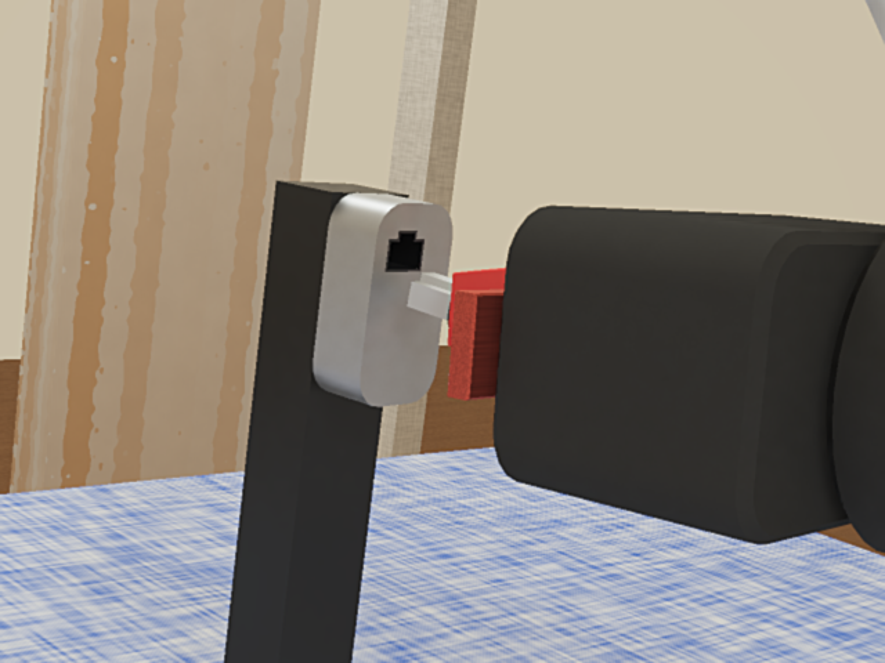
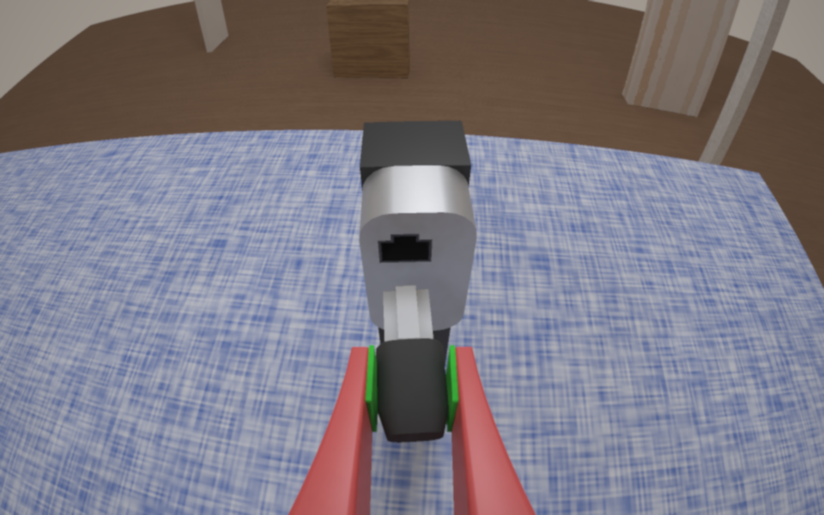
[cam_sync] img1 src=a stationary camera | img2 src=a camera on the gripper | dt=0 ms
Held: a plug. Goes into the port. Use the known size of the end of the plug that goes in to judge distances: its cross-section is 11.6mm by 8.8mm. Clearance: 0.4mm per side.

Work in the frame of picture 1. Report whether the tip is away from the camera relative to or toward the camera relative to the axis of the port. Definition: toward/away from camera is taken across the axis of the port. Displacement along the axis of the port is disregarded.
away
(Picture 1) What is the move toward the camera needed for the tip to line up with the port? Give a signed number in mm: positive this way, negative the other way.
+1
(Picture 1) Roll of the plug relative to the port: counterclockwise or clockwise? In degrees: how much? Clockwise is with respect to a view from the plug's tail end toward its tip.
clockwise, 0.1°
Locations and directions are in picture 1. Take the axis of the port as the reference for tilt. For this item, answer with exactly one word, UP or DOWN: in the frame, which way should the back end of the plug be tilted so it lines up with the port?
UP
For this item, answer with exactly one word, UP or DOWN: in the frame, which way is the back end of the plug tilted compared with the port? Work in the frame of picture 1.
DOWN
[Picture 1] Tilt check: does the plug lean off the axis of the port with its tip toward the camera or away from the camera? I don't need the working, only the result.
toward
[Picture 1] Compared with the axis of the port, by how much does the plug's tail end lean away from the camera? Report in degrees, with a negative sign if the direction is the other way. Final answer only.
+2.5
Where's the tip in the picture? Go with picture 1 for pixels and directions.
x=423, y=293
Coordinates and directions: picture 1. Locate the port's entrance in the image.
x=405, y=255
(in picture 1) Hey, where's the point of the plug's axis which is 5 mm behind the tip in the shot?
x=437, y=298
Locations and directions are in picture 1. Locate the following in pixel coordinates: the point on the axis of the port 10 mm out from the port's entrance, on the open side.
x=433, y=262
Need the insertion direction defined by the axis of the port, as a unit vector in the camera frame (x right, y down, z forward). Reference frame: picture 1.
[-0.74, -0.20, 0.64]
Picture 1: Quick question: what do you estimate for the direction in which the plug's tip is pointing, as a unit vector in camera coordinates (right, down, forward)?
[-0.75, -0.27, 0.60]
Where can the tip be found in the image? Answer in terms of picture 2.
x=405, y=296
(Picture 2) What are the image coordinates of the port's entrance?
x=405, y=251
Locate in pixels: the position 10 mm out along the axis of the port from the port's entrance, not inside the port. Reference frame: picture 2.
x=406, y=282
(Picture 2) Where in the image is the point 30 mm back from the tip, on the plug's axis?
x=413, y=407
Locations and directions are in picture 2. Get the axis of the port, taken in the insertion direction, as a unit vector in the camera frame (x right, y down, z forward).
[-0.03, -0.77, 0.64]
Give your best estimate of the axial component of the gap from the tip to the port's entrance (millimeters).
8 mm
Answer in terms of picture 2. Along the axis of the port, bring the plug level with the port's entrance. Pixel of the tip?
x=405, y=271
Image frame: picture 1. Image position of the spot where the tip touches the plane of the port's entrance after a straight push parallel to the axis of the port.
x=400, y=287
